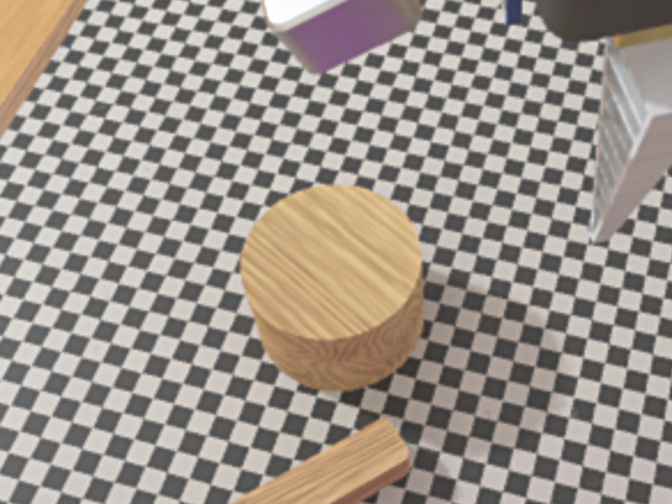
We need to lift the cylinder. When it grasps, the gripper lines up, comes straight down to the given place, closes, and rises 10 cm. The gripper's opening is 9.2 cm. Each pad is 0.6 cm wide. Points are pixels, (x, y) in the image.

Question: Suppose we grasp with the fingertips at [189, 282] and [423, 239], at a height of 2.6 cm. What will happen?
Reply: It's held firmly, and lifts cleanly.
